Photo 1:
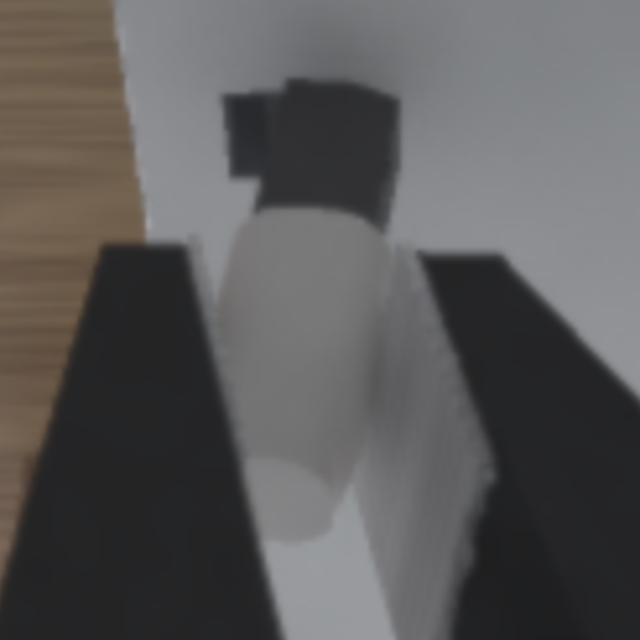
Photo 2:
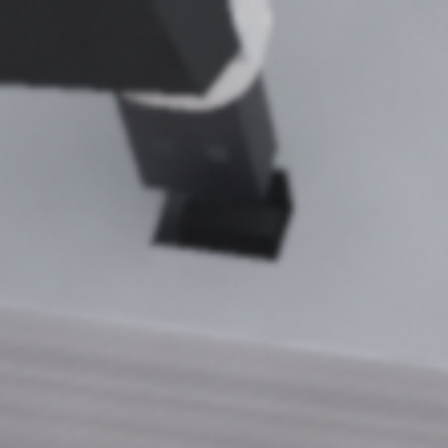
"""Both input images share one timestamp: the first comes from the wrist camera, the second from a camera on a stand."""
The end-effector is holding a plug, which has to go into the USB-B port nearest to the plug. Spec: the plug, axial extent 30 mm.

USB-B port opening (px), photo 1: (284, 135)
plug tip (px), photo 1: (345, 122)
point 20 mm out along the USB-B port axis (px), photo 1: (277, 372)
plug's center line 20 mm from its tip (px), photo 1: (292, 359)
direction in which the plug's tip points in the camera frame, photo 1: [0.29, -0.77, 0.57]
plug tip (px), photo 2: (216, 150)
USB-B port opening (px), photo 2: (228, 208)
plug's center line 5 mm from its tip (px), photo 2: (203, 106)
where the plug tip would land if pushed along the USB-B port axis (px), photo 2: (217, 157)
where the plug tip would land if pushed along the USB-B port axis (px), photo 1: (345, 114)

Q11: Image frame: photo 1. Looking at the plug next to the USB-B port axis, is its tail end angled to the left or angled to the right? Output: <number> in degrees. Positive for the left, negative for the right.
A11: 9

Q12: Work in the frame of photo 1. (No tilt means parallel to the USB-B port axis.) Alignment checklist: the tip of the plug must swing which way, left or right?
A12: left

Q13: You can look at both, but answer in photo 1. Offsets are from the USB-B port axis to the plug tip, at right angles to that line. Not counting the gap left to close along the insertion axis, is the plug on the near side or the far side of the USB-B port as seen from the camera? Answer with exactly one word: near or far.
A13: near

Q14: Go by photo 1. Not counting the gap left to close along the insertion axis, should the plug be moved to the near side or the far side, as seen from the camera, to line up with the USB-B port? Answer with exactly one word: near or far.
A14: far

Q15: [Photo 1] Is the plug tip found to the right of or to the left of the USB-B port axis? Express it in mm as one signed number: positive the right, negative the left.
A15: 3.9

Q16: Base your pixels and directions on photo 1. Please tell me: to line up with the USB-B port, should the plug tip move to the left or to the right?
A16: left
